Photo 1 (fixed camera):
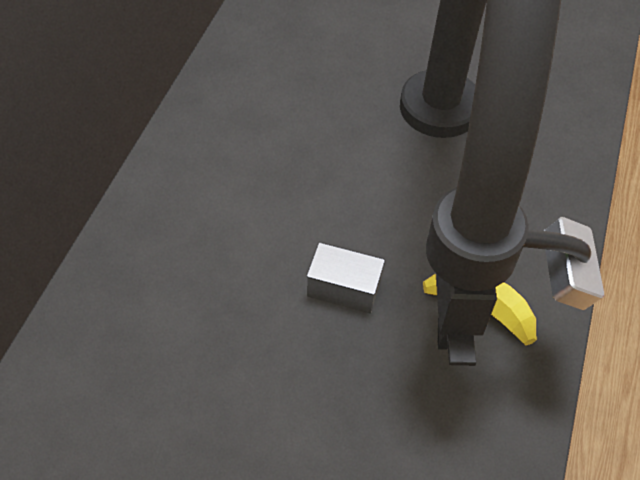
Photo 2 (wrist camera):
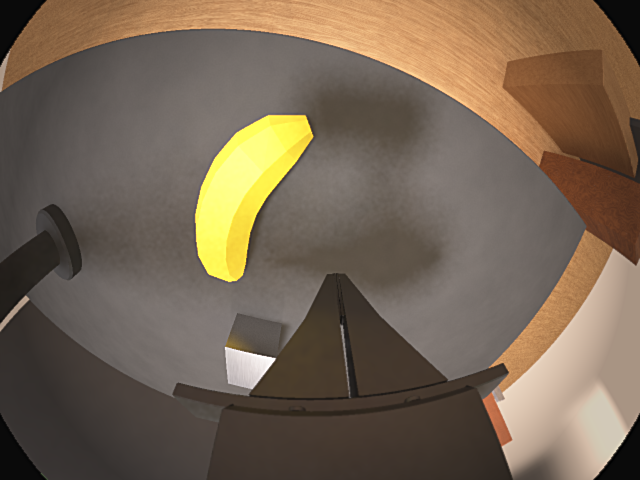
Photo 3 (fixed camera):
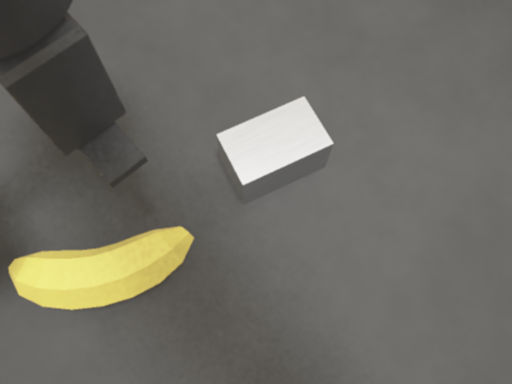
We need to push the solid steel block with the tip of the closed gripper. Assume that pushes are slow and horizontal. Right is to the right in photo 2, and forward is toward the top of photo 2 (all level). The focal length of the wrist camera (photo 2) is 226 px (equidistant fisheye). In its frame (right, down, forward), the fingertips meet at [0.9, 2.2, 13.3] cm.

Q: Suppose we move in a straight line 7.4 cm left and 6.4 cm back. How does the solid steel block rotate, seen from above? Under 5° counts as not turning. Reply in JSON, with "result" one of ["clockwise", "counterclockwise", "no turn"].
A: {"result": "counterclockwise"}

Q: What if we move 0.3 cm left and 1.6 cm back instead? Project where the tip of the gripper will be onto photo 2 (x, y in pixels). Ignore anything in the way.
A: [329, 298]

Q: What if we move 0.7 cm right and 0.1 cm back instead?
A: [347, 279]

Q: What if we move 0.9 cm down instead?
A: [334, 269]
